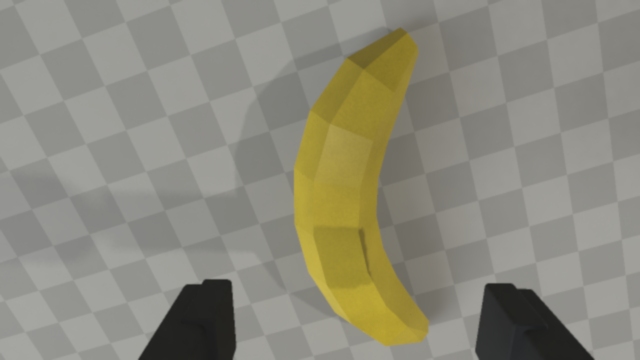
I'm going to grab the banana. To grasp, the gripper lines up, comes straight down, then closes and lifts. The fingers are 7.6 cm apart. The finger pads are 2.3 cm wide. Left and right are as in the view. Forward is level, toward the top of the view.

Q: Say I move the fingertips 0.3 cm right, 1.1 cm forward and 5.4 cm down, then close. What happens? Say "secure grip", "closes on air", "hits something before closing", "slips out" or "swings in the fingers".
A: secure grip

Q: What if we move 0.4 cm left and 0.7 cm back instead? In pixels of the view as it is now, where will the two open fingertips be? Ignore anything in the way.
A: (223, 333) and (463, 337)
